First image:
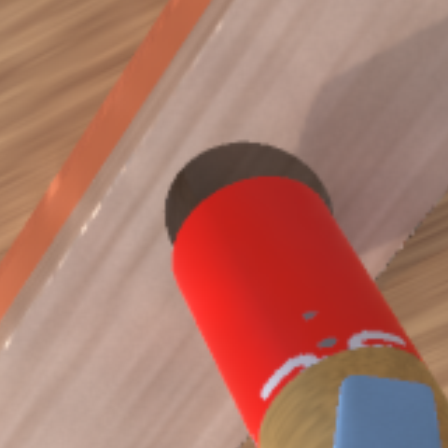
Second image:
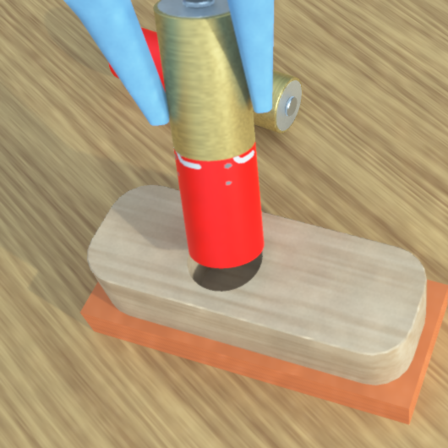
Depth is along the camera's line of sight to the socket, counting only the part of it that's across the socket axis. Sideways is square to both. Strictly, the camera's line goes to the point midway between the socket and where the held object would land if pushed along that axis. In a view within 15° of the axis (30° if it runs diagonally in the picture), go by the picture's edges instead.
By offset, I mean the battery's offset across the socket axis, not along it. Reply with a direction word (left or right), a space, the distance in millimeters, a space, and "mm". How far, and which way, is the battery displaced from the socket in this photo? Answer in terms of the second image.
right 1 mm

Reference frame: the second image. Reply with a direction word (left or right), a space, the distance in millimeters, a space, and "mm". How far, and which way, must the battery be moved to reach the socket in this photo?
left 1 mm

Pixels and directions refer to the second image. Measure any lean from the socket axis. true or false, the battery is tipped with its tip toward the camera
true

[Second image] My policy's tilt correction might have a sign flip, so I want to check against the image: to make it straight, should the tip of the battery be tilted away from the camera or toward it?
The tip should be tilted away from the camera.

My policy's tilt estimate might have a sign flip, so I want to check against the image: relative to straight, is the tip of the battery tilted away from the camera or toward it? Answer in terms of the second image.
The tip is tilted toward the camera.

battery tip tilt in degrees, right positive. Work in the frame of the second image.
-11

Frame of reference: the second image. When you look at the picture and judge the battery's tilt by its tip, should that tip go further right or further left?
The tip should go further right.

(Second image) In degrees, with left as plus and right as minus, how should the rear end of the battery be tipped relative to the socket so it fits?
+11°
